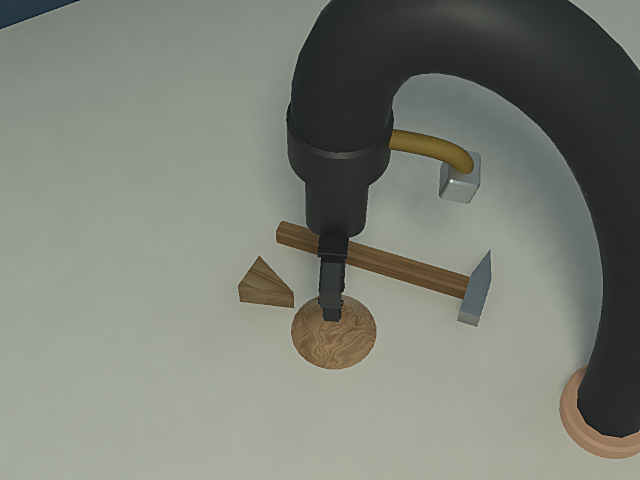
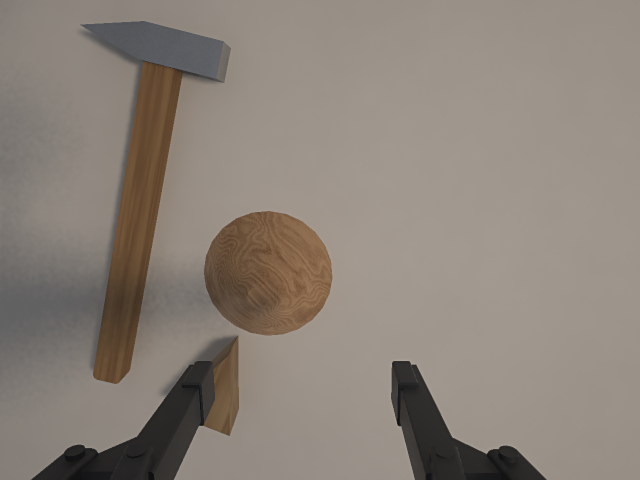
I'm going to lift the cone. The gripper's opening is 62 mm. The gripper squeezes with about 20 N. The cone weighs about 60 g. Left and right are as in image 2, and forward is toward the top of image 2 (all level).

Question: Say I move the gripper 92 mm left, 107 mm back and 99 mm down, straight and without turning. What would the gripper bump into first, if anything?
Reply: Nothing
